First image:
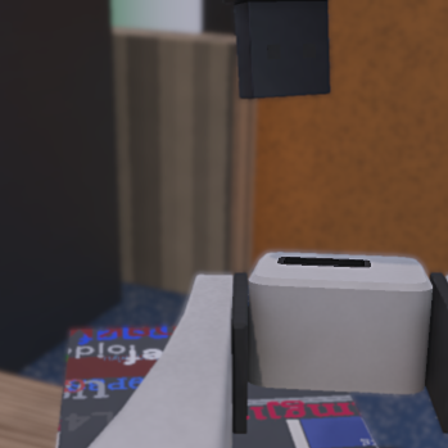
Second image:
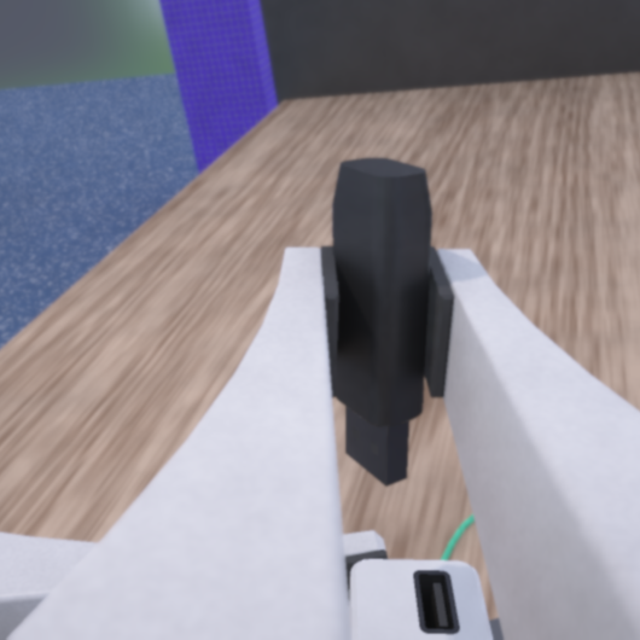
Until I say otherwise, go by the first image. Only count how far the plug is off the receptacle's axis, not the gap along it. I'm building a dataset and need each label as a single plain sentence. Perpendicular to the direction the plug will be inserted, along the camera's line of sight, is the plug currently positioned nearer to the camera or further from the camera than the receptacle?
It is positioned nearer to the camera.
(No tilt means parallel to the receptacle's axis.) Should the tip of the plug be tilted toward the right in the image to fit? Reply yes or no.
no
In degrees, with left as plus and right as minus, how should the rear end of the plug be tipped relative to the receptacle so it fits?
-4°
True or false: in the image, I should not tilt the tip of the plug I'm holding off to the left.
False
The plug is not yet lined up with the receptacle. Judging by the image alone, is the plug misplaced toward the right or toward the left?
Toward the left
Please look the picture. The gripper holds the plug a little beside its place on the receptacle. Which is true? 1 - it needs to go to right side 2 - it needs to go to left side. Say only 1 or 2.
1
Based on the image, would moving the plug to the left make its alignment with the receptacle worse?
Yes
